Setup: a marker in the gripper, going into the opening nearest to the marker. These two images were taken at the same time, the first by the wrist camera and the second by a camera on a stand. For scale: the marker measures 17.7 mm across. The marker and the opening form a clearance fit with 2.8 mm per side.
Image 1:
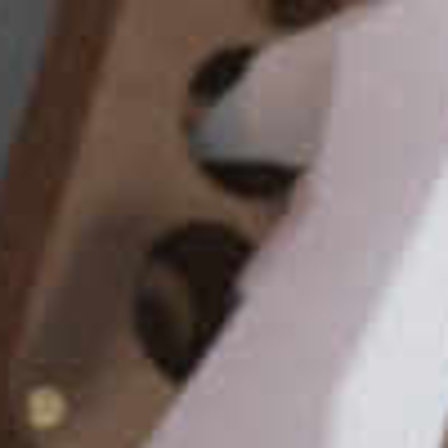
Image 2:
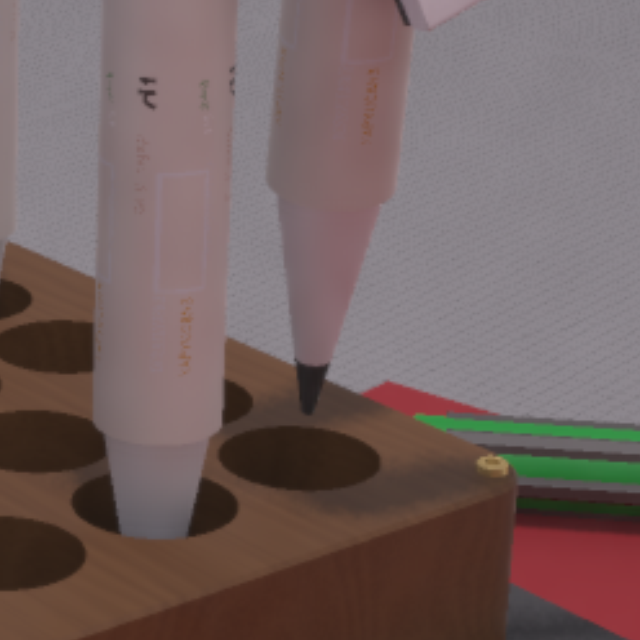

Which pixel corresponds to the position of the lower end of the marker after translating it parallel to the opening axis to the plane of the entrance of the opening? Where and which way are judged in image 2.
[305, 456]
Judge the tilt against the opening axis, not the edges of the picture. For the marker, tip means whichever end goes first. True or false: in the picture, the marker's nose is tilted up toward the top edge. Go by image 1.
False
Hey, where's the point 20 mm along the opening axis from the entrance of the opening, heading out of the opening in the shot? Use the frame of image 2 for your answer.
[305, 328]
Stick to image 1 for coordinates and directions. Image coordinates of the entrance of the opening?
[207, 304]
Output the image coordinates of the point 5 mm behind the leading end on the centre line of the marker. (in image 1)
[245, 296]
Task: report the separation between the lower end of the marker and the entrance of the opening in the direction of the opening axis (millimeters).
7 mm
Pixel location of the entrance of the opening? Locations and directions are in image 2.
[299, 457]
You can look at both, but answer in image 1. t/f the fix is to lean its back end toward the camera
false
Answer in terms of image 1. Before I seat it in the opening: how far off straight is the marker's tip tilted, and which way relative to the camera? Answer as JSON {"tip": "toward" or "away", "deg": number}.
{"tip": "away", "deg": 5}
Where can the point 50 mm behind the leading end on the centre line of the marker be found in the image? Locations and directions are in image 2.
[339, 99]
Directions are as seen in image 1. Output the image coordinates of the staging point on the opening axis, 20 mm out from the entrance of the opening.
[284, 286]
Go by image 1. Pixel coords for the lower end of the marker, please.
[230, 305]
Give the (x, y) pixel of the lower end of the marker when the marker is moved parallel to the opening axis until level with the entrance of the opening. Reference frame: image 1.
[204, 311]
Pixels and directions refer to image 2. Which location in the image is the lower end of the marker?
[307, 411]
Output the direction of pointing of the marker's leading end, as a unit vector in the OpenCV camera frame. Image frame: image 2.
[0.01, 0.86, 0.51]
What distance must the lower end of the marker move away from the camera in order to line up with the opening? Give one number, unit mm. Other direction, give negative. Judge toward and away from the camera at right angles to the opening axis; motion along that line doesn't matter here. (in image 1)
1
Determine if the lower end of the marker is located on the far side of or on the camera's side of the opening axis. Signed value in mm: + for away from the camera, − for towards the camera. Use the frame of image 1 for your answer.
-1
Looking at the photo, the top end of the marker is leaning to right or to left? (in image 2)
right
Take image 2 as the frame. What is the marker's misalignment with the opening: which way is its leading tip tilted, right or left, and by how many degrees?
Left, 2 degrees
